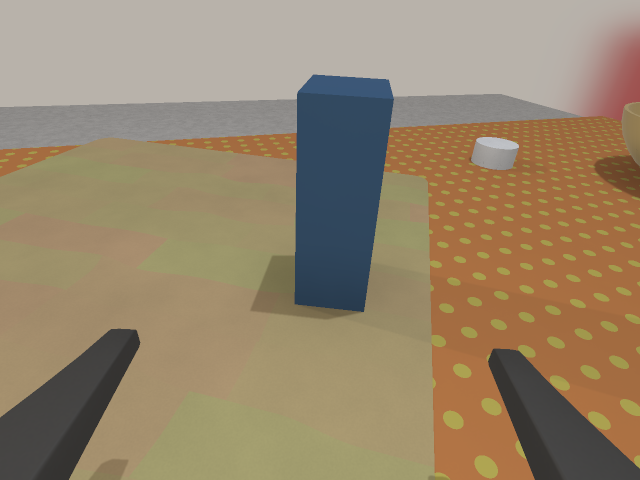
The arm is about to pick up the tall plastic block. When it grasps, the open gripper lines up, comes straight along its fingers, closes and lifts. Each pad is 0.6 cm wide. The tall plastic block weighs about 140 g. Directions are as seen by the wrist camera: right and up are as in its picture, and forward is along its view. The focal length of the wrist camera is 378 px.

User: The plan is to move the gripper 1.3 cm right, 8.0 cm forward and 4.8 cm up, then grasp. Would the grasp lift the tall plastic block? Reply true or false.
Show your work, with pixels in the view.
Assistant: Open fingertips: (247, 193) and (442, 203)
Their height above the table: 5.0 cm
Way in: clear.
The fingers overlap it by 2.3 cm from their tips.
Width at the pads: 3.7 cm
Once gripped, the pads press on it head-on.
Weight: about 140 g
Center of mass: (339, 197)
The pads can hold that.
Answer: true
